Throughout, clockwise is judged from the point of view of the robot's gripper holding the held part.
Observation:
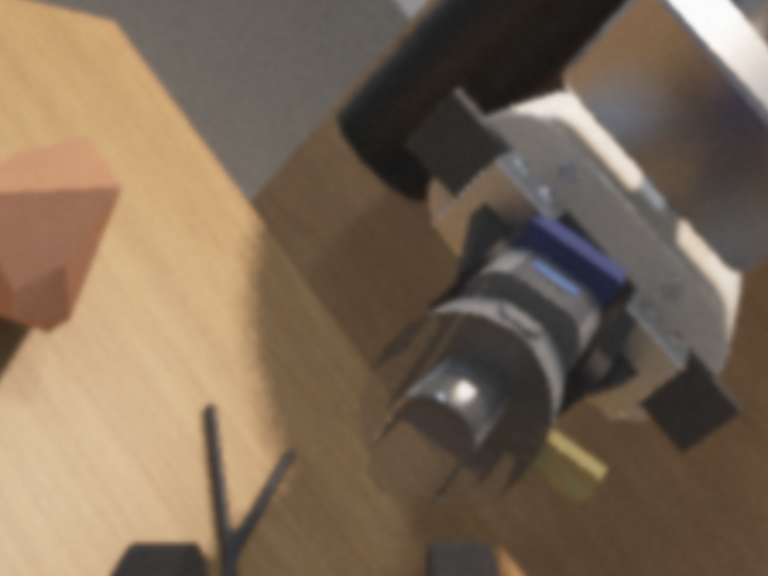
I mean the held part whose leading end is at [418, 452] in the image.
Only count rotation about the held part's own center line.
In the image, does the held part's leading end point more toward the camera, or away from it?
toward
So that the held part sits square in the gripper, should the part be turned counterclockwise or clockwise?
counterclockwise
